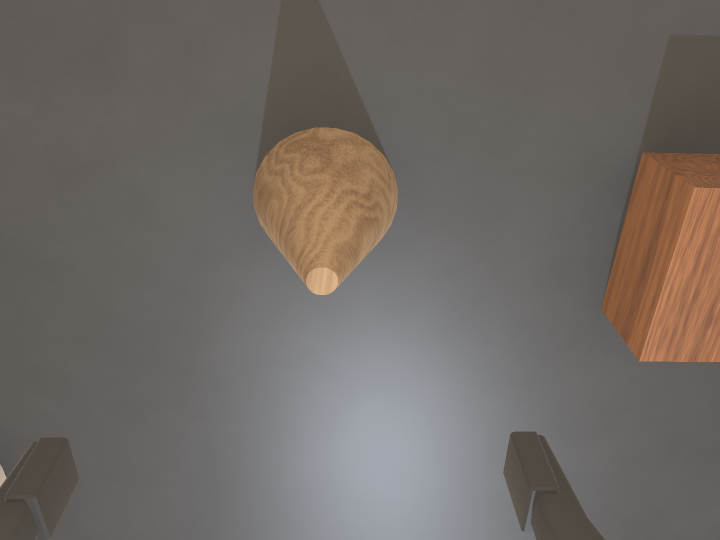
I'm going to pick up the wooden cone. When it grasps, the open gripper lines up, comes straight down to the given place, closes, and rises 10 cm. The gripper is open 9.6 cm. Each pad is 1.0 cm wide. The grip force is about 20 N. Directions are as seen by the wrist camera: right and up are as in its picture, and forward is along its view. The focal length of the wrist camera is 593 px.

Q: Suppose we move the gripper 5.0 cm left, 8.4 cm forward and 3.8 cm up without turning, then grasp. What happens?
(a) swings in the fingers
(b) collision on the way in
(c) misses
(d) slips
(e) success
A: b
